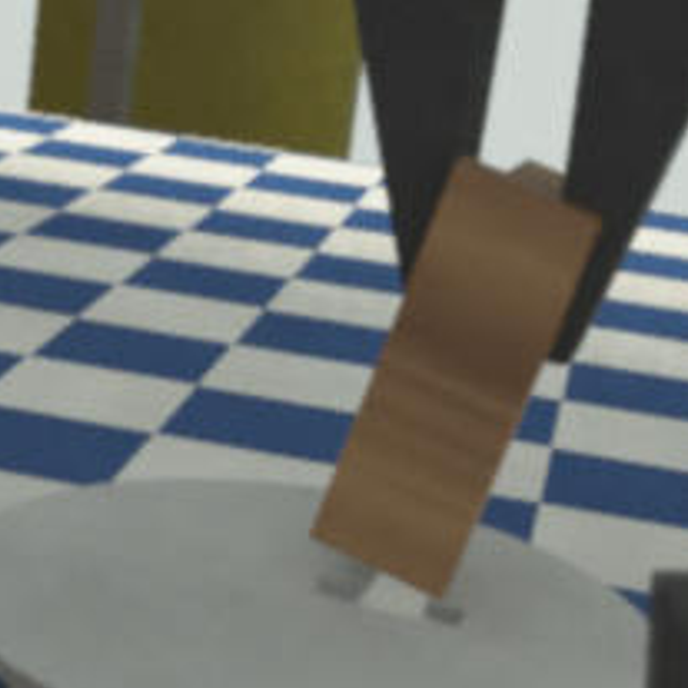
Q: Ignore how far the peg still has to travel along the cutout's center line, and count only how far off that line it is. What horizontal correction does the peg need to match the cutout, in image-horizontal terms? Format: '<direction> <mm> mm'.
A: right 1.6 mm

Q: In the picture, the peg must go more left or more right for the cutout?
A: More right

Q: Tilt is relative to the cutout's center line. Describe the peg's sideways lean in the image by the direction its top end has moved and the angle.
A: Right, 13°

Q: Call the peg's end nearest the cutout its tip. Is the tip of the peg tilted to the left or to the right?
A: The tip is tilted to the left.

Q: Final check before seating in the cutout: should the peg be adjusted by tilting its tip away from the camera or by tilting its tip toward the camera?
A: It should be adjusted by tilting its tip 3° toward the camera.

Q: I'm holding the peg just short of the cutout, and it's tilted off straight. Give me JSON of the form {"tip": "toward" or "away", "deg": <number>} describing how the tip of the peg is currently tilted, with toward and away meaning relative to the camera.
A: {"tip": "away", "deg": 3}

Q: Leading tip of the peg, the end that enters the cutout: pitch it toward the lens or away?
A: Toward the lens

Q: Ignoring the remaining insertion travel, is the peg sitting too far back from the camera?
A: Yes.

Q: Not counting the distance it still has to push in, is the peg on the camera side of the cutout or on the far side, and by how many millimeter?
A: On the far side, 3.4 mm.

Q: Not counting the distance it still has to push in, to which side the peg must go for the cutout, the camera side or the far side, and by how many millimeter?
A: To the camera side, 3.4 mm.
